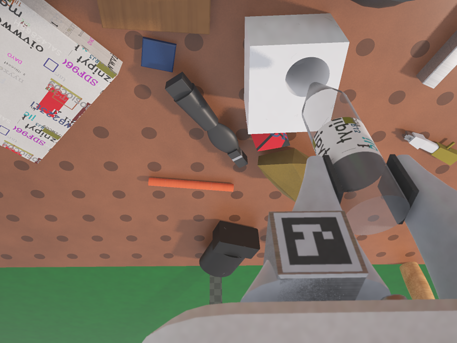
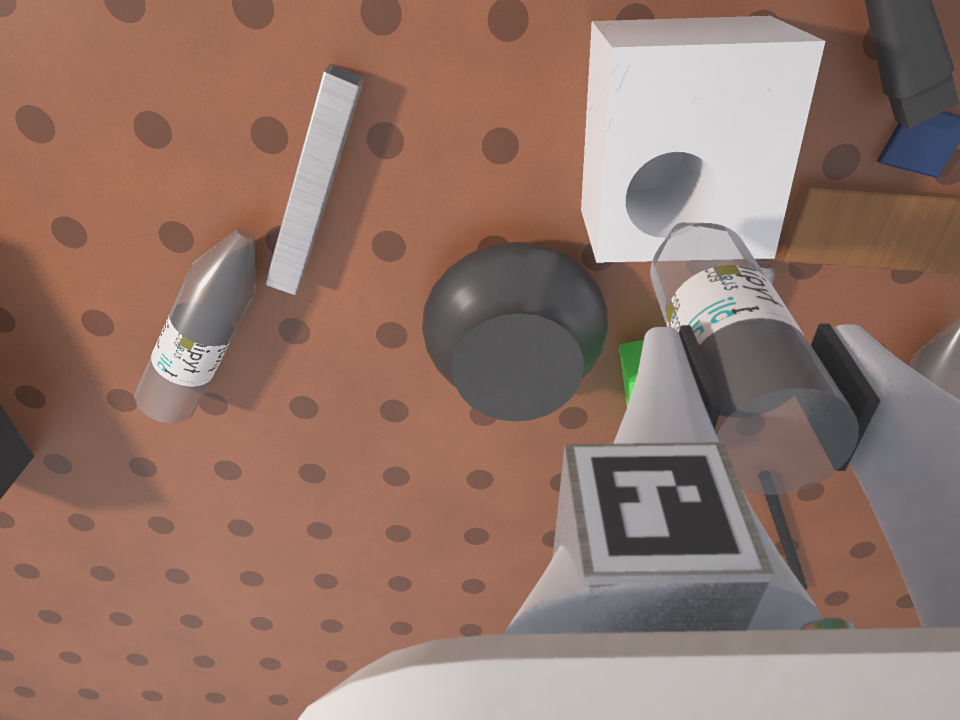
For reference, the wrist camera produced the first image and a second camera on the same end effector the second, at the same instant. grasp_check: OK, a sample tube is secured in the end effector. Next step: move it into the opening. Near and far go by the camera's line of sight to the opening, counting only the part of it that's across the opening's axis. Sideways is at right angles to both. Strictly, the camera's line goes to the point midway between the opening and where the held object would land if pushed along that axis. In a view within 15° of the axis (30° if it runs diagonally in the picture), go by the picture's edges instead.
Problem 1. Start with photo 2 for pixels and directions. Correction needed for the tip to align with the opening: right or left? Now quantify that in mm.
Right, 2 mm
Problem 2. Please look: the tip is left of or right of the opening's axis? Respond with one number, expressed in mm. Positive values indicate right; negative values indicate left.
-2
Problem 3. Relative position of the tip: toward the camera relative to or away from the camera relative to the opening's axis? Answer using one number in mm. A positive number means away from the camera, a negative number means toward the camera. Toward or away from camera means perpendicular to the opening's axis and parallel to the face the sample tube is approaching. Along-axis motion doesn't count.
3
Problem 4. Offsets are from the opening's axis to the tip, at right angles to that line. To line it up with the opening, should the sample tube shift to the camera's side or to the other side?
the camera's side
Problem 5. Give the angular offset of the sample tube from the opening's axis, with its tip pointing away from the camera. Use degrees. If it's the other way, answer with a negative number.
1
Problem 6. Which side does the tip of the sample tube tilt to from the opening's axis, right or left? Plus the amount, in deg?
Right, 2 degrees
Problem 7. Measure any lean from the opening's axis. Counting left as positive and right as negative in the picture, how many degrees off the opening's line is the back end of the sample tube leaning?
2°
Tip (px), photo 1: [314, 86]
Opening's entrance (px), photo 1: [307, 77]
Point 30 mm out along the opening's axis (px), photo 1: [320, 112]
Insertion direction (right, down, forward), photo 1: [-0.03, -0.71, 0.70]
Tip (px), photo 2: [681, 232]
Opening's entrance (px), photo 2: [670, 196]
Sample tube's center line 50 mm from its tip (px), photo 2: [737, 347]
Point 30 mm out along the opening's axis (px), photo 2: [701, 247]
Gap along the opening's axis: 14 mm
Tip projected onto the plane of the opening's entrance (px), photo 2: [668, 209]
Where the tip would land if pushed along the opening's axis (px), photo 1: [308, 71]
